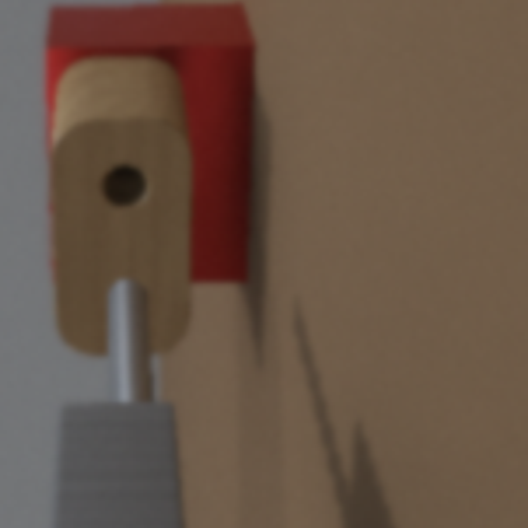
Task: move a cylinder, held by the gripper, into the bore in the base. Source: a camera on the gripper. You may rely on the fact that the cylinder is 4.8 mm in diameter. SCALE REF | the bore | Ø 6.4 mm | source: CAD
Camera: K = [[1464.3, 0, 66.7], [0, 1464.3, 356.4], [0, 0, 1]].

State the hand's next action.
It's lined up and straight, so push it straight in.
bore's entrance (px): [125, 186]
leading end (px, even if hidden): [128, 295]
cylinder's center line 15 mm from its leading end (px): [130, 353]
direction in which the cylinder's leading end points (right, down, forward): [0.02, -0.47, 0.88]
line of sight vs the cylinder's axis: 25.3 degrees
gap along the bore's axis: 34.8 mm
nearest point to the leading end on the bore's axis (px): [127, 292]
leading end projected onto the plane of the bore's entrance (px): [125, 189]
